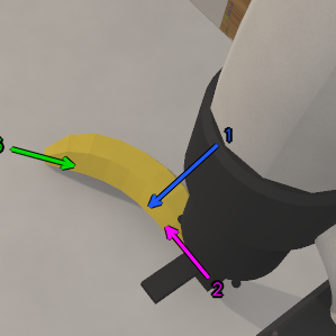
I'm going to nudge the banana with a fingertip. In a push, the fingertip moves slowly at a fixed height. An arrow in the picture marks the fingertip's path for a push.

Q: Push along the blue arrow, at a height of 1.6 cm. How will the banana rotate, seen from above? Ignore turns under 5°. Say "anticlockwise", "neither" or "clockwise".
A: clockwise
